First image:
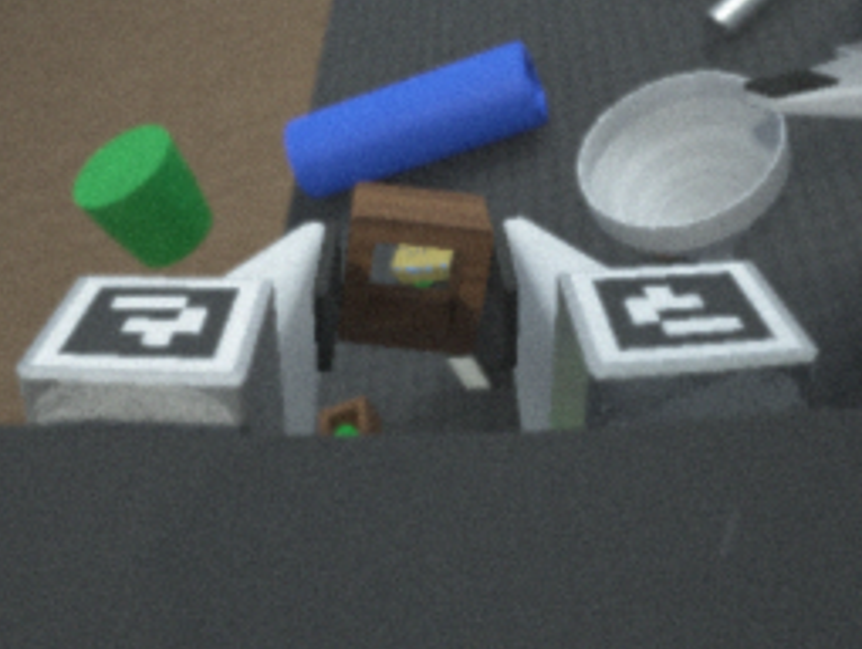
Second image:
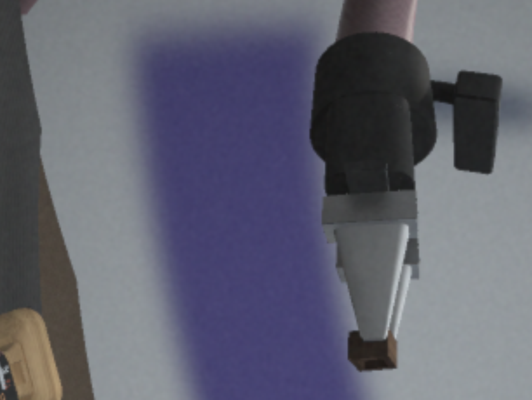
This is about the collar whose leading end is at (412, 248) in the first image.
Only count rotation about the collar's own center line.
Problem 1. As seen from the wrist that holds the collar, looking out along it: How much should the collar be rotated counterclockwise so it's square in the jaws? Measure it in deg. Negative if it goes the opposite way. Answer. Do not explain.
8.7
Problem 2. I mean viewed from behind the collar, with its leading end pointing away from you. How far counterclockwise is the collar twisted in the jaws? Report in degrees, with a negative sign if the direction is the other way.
-8.7
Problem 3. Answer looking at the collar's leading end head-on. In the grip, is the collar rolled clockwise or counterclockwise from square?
Counterclockwise
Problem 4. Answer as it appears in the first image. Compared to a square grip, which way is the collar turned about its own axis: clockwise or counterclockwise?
Clockwise
